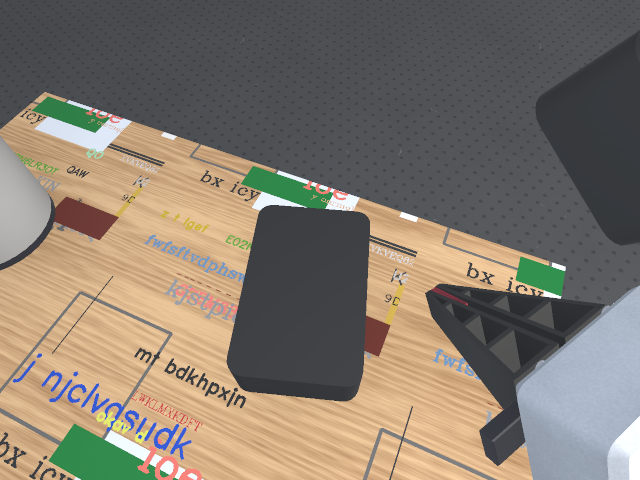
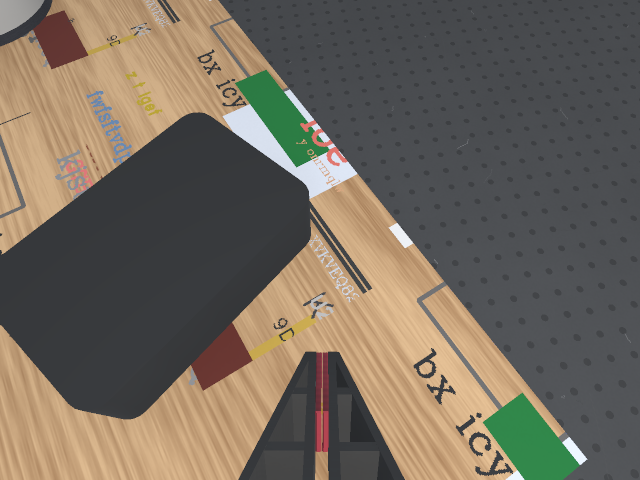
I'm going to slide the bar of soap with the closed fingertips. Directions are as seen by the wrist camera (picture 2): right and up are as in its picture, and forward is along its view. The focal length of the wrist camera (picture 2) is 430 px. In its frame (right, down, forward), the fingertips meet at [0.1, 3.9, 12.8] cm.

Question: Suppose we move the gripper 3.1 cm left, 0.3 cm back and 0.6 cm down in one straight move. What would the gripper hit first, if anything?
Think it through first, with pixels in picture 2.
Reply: Path of the gripper's tip: [322, 370] to [215, 394]
Height above the table: 1.2 cm to 1.2 cm
Nothing is in the way.
Answer: Nothing

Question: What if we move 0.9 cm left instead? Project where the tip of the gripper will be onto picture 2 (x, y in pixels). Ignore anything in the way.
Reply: [290, 370]

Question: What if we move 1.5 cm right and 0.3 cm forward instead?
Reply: [372, 367]

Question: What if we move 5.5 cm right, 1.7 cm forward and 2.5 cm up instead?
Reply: [486, 280]

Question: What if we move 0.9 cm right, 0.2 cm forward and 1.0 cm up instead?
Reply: [352, 335]

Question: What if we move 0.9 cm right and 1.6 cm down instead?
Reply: [350, 425]
